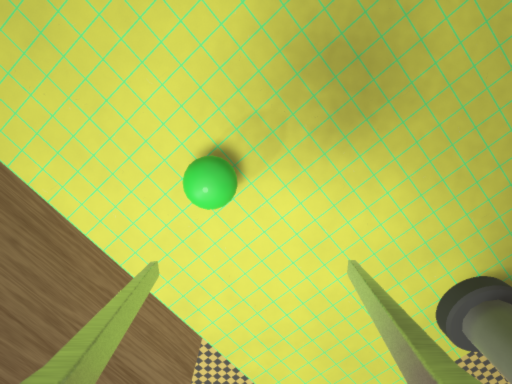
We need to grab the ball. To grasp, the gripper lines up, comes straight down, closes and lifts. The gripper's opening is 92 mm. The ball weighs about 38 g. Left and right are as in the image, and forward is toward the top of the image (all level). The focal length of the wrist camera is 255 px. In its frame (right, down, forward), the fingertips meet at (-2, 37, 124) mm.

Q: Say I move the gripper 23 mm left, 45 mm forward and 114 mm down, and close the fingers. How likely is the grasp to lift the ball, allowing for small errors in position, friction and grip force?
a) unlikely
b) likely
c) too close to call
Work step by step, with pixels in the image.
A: Open fingertips: (175, 149) and (281, 148)
Their height above the table: 29 mm
Way in: clear.
Between the pads: nothing. They close 3 mm to the side of it.
Answer: a
